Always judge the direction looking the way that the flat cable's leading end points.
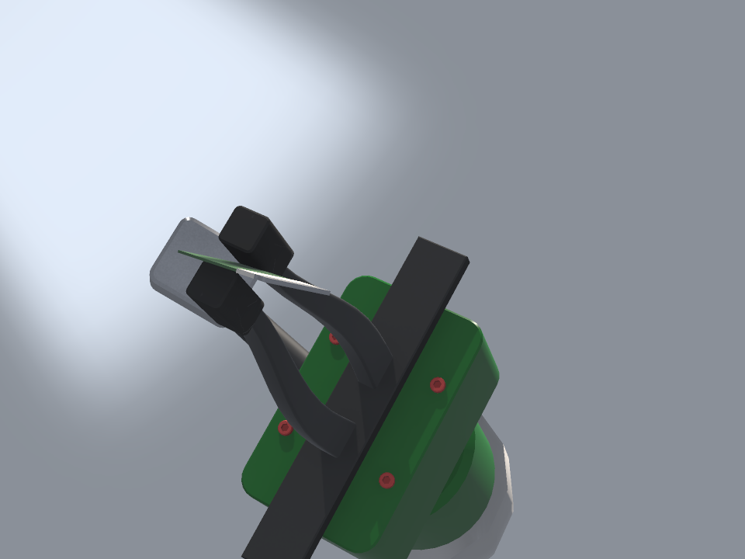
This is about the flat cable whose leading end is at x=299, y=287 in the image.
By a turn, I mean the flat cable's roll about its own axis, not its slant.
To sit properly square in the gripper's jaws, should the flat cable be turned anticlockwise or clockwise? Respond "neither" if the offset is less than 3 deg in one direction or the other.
anticlockwise
